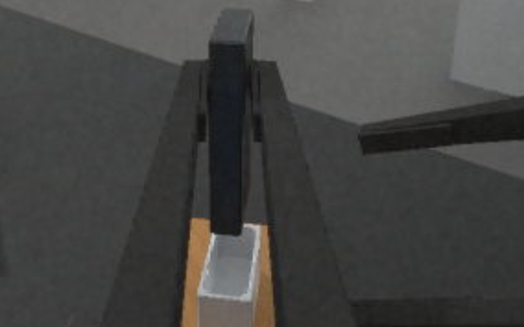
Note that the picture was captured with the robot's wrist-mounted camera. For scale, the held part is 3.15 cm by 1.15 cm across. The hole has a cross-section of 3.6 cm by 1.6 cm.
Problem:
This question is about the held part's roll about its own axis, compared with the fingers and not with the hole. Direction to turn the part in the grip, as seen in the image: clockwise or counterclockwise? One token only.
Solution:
counterclockwise
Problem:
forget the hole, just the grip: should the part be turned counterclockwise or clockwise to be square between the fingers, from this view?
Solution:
counterclockwise
